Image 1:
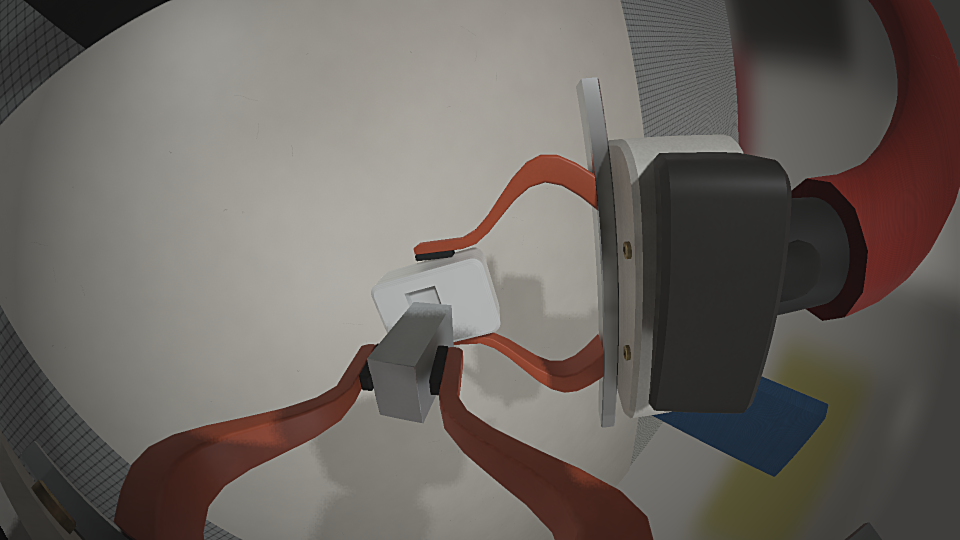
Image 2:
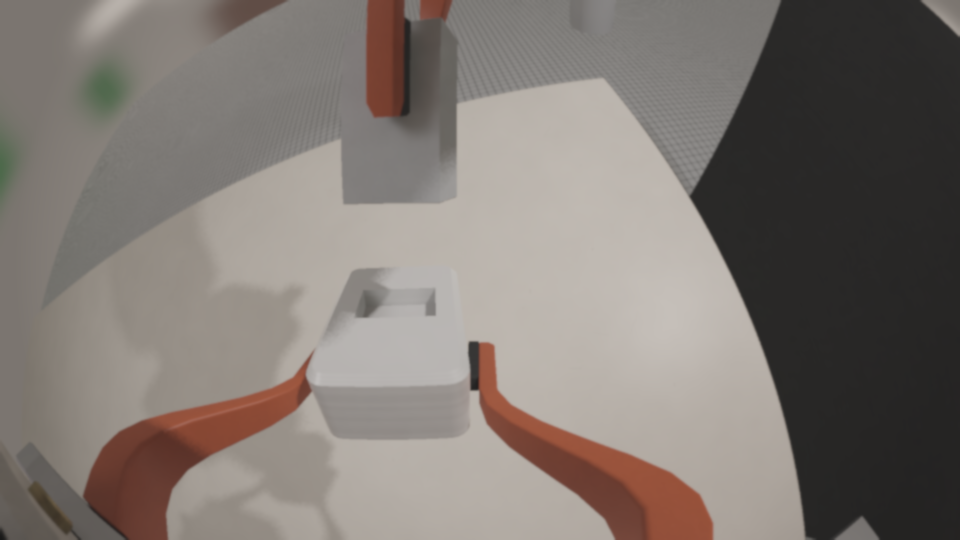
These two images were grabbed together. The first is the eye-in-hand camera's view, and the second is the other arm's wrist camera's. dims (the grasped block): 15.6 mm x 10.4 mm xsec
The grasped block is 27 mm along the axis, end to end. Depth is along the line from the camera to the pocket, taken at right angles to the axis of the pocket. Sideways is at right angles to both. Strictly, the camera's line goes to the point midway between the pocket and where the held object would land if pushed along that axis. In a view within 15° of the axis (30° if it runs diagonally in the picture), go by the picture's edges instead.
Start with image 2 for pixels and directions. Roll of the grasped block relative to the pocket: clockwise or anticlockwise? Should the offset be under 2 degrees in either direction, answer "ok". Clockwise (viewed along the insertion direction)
clockwise

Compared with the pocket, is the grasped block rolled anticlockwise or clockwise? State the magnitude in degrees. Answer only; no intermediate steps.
16.1 degrees clockwise

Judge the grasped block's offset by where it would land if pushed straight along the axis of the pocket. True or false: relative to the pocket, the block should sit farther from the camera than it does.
True

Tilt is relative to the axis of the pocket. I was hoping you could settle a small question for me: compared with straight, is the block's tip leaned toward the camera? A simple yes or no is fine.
Yes

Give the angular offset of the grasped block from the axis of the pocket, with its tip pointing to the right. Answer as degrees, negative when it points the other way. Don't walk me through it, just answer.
-1.6

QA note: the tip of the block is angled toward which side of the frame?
Left
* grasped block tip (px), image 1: (434, 329)
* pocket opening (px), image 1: (427, 311)
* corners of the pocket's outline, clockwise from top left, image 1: (404, 293), (434, 285), (450, 328), (420, 335)
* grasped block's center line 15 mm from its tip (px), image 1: (415, 360)
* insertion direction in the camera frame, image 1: [0.01, -0.29, 0.96]
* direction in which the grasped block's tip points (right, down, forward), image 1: [0.17, -0.33, 0.93]
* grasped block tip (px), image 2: (401, 200)
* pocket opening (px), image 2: (396, 302)
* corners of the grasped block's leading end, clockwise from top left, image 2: (343, 204), (372, 198), (457, 197), (440, 203)
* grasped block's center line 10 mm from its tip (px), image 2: (400, 137)
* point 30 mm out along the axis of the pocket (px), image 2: (384, 153)
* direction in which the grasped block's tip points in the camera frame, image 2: [0.00, 0.96, 0.27]
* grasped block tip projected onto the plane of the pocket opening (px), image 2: (412, 322)
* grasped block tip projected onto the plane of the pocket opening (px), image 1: (444, 296)

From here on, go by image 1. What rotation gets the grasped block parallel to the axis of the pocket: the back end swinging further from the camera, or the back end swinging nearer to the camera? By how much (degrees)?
5.8 degrees nearer

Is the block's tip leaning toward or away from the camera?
It's leaning toward the camera.

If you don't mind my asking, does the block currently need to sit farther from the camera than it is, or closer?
farther

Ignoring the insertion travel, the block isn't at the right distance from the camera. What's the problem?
It's too close to the camera.
